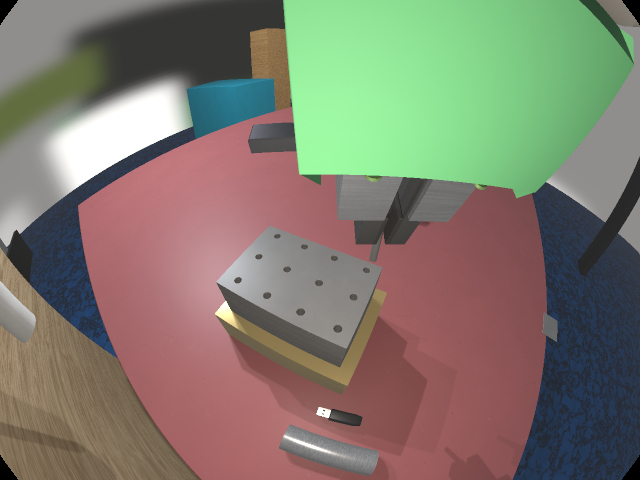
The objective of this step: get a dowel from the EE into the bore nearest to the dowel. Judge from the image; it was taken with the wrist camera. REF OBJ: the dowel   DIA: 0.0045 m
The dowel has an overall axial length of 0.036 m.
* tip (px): (372, 259)
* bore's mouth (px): (353, 297)
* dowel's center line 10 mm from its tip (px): (375, 247)
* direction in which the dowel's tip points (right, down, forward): [0.01, 0.71, 0.70]
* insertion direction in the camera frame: [-0.02, 0.72, 0.69]
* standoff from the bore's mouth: 44.7 mm
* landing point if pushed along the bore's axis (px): (361, 299)
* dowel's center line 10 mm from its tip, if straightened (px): (376, 247)

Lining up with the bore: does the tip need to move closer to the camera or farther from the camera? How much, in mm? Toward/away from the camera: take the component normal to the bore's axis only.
0.6 mm farther

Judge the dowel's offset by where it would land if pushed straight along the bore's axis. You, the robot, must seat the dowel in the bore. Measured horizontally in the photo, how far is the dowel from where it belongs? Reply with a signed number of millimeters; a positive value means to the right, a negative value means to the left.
+5.8 mm

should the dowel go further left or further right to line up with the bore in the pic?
further left
